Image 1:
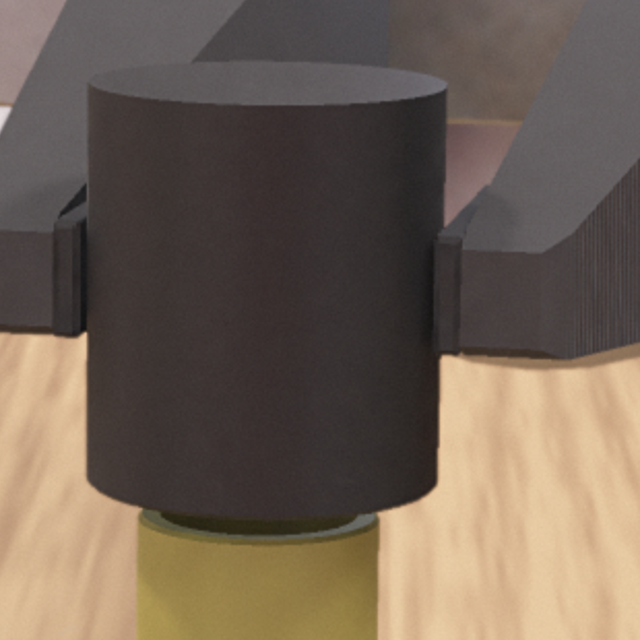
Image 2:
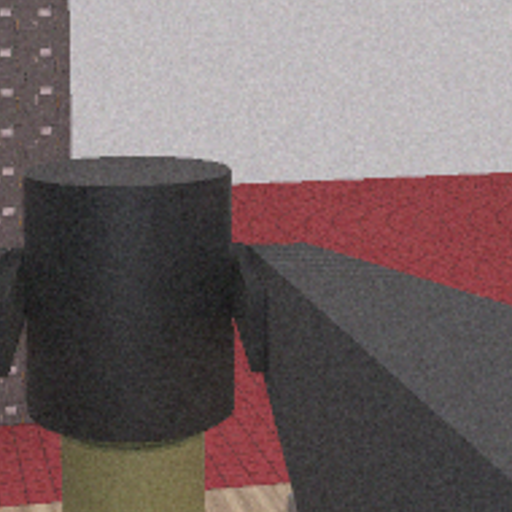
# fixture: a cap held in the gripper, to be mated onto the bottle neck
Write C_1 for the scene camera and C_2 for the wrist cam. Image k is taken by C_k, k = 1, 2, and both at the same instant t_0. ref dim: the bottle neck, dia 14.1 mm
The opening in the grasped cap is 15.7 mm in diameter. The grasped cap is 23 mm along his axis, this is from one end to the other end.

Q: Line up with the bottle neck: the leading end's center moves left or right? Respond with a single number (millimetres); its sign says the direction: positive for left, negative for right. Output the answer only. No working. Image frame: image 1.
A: 0.2
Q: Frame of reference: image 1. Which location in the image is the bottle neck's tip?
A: [258, 512]
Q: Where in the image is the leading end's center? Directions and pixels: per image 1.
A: [261, 482]
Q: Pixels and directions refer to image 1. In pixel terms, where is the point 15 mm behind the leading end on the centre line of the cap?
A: [265, 226]
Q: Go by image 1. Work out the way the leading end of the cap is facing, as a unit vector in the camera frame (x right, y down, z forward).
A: [-0.01, 0.98, 0.21]
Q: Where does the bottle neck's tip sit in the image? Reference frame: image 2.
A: [132, 424]
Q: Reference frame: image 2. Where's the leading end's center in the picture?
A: [130, 407]
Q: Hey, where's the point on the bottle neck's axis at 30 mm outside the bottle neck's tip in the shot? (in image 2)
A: [127, 119]
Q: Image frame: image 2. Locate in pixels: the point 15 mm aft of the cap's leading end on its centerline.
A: [128, 254]
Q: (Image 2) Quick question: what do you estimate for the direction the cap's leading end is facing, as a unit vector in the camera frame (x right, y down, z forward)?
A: [0.02, 1.00, 0.00]
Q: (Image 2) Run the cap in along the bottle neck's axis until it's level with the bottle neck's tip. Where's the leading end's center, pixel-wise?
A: [131, 425]
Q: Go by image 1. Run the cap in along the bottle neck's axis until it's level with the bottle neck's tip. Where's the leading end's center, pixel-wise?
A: [261, 512]
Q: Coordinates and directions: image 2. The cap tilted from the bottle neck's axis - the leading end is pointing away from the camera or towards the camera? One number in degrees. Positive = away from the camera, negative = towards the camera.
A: 0
